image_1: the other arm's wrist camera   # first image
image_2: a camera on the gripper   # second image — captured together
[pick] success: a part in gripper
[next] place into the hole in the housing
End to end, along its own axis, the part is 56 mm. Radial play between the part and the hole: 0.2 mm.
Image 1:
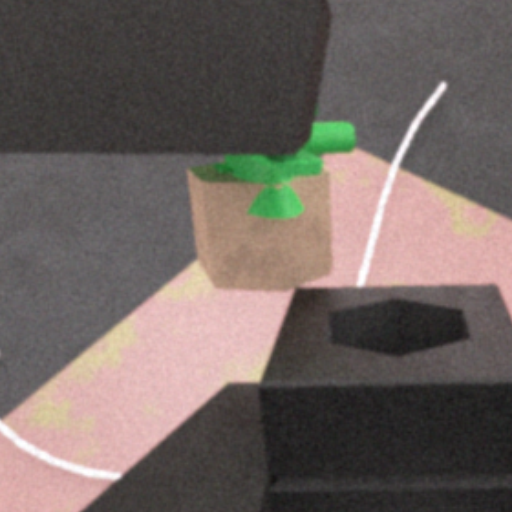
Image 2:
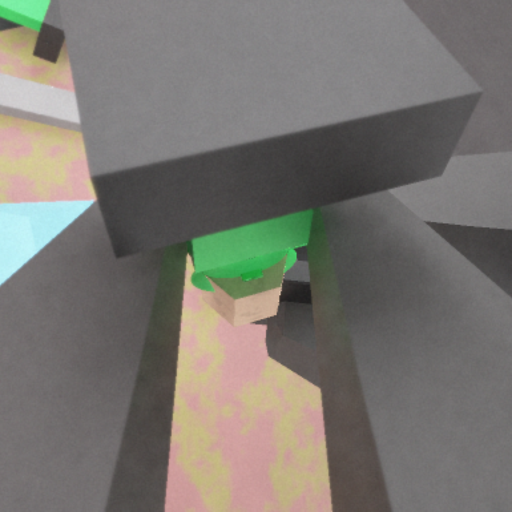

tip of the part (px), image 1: (265, 271)
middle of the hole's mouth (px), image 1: (396, 324)
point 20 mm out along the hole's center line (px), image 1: (392, 111)
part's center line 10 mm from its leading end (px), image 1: (259, 184)
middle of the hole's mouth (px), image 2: (319, 232)
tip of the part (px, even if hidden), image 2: (243, 289)
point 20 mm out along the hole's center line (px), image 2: (332, 172)
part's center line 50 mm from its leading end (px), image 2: (252, 85)
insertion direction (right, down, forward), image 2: [-0.01, 0.61, 0.79]
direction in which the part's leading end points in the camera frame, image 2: [-0.03, 0.63, 0.77]
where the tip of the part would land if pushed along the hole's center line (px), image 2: (243, 293)
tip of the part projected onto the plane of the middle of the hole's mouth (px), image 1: (266, 284)
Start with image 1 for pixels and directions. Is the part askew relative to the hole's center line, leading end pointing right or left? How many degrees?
left, 2°
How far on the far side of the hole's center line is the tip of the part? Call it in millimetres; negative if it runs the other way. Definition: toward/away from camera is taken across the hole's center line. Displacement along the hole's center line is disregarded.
15.5
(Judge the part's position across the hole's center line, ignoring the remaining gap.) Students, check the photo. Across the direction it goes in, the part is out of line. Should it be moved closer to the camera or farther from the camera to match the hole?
Closer
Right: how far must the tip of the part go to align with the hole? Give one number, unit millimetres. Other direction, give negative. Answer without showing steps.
13.7
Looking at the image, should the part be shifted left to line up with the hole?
No
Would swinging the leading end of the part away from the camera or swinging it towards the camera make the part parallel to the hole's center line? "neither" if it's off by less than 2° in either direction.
neither
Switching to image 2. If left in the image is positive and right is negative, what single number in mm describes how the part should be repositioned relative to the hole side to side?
-13.4 mm
